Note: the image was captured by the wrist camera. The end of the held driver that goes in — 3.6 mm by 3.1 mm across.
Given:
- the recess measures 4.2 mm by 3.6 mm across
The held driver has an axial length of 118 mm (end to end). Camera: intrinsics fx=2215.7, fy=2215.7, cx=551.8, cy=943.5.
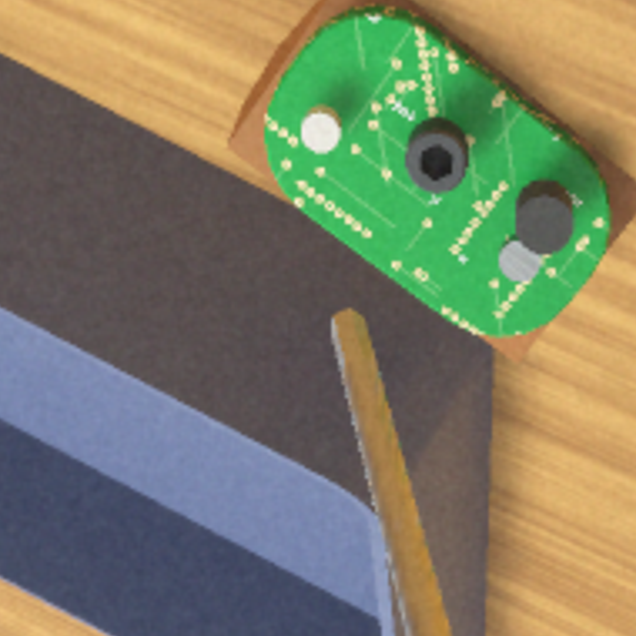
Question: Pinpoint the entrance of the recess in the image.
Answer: (436, 162)
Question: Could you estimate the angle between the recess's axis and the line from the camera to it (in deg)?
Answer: 16 degrees
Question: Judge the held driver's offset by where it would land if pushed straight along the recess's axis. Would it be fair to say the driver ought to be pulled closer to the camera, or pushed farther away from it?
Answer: pulled
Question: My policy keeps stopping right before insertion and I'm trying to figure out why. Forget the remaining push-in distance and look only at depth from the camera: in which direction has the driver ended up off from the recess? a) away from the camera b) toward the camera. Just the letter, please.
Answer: a
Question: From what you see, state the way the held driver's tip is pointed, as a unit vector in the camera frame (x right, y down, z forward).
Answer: [-0.20, -0.69, 0.70]
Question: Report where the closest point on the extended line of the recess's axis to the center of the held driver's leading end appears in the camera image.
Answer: (425, 276)
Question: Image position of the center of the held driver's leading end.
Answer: (347, 323)
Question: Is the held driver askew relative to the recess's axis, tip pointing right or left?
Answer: Left
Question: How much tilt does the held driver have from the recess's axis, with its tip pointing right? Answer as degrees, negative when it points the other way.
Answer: -12
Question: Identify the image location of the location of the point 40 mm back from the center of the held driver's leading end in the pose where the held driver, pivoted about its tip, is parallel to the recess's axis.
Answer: (317, 488)
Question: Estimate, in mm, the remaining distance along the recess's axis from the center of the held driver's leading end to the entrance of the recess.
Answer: 38.6 mm
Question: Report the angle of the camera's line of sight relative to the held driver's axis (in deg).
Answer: 29 degrees
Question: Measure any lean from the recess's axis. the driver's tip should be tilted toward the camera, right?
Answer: no
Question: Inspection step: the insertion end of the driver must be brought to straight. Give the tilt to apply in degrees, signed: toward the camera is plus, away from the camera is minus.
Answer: -7°
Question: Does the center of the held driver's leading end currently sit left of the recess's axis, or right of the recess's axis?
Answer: Left
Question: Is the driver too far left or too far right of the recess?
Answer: left
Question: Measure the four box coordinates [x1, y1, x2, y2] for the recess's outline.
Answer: [419, 144, 453, 180]
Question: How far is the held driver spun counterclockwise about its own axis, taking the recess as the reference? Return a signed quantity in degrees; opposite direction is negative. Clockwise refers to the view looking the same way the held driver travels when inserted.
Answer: -2
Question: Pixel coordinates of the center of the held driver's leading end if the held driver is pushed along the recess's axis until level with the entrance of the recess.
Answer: (368, 204)
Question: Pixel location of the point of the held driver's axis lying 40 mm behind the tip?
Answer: (407, 551)
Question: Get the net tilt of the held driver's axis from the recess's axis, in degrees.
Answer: 14 degrees
